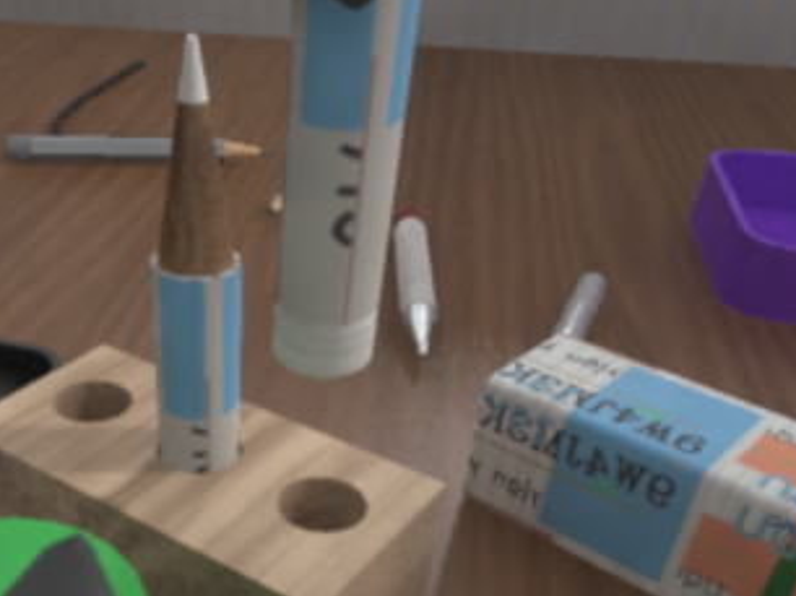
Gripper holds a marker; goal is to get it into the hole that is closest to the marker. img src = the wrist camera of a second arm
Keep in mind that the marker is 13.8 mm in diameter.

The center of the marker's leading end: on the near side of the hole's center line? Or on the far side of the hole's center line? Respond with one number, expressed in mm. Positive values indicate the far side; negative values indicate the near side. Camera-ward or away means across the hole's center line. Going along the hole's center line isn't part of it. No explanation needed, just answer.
-3.3
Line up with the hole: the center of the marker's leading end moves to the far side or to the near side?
far side
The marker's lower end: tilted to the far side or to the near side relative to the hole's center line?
far side
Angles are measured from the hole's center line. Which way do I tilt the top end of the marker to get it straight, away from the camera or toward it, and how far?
Away from the camera, 3 degrees
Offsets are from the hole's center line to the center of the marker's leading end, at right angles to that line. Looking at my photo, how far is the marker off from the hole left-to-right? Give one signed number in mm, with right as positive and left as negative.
-1.9 mm
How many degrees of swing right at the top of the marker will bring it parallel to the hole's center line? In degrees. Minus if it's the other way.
-1
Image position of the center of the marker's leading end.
x=321, y=355
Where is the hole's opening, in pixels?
x=322, y=503
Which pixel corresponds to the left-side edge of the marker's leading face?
x=279, y=352
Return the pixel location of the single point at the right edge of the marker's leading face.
x=363, y=358
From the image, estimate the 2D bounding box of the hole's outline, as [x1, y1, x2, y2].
[276, 477, 367, 532]
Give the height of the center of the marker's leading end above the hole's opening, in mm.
28.7 mm
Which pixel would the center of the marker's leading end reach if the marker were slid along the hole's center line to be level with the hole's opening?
x=309, y=515
